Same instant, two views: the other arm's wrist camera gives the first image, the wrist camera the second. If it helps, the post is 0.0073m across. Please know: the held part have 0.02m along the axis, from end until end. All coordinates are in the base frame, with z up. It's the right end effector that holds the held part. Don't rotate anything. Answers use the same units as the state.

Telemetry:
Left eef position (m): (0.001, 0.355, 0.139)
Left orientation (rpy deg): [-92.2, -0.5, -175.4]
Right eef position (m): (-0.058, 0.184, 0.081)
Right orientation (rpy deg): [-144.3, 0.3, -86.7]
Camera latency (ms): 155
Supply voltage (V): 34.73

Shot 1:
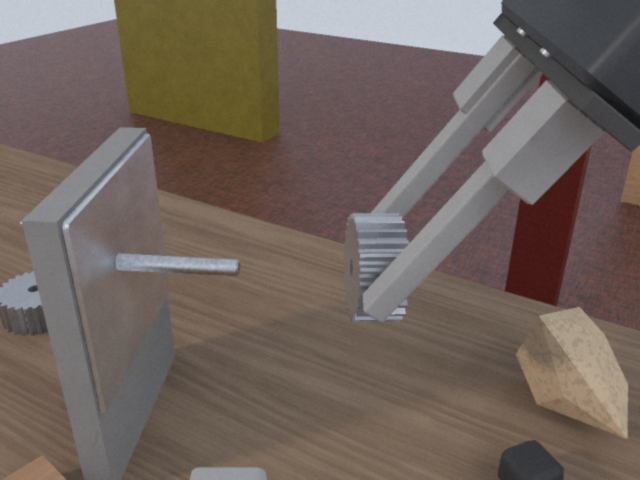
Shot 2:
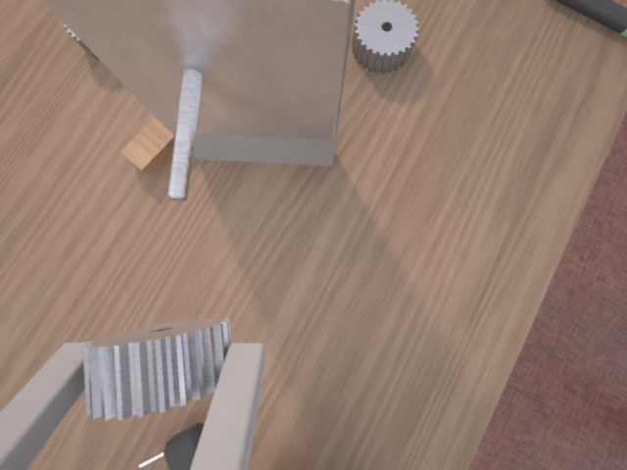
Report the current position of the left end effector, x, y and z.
(0.001, 0.355, 0.139)
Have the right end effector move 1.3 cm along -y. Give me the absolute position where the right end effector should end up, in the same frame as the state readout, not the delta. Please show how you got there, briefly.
Now at (-0.058, 0.184, 0.081)
Move by (0.000, -0.013, 0.000)
x: -0.058 + 0.000 = -0.058
y: 0.184 - 0.013 = 0.171
z: 0.081 + 0.000 = 0.081
Answer: (-0.058, 0.171, 0.081)
